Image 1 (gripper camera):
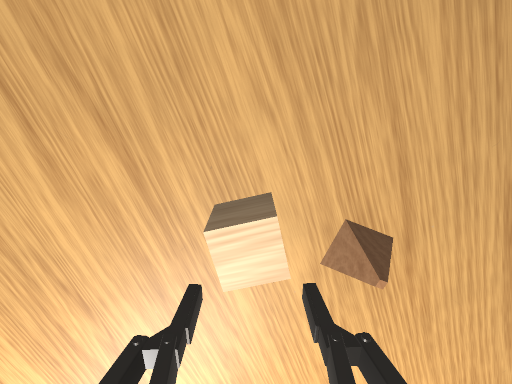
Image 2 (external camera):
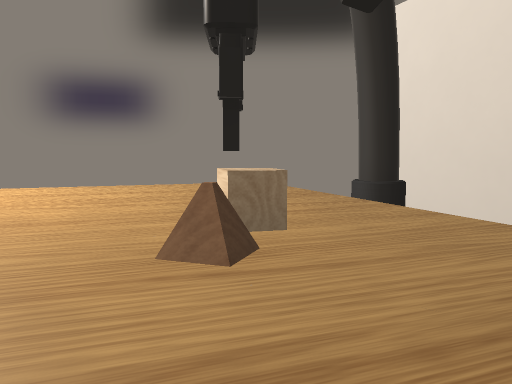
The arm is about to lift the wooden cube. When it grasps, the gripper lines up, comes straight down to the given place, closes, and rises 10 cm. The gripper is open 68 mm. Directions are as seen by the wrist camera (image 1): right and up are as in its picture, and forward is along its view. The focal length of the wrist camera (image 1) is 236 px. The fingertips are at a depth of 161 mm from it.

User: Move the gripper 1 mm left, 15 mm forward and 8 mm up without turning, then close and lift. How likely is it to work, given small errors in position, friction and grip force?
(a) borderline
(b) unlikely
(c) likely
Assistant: a

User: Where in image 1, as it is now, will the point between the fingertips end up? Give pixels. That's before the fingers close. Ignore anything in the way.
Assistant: [251, 271]

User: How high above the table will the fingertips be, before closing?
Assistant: 52 mm

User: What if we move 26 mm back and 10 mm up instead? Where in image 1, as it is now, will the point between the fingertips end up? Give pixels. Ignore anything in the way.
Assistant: [251, 292]

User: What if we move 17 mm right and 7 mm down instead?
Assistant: [277, 301]

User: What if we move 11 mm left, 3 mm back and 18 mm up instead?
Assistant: [236, 266]

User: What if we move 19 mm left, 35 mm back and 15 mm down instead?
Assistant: [214, 347]

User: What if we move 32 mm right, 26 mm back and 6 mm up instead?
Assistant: [307, 300]

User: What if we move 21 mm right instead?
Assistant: [283, 291]

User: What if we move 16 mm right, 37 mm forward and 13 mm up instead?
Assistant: [271, 256]

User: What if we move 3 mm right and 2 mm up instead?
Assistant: [257, 287]
